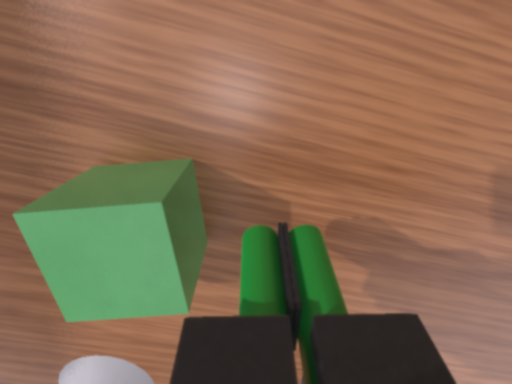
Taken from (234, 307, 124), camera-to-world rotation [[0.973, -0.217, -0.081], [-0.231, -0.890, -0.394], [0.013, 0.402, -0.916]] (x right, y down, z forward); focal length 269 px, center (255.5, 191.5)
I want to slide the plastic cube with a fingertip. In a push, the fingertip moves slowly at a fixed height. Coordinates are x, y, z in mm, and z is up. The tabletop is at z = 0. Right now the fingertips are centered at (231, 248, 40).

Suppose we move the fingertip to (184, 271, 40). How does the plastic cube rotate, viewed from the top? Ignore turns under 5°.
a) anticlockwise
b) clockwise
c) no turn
a

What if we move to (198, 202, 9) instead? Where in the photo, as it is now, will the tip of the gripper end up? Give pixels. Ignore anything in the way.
(232, 290)

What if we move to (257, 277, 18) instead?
(326, 139)

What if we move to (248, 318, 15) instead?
(282, 30)

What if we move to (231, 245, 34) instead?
(281, 240)

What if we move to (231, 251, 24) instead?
(276, 215)

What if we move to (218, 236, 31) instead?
(255, 260)

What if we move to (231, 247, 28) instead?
(278, 228)

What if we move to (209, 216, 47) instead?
(244, 329)
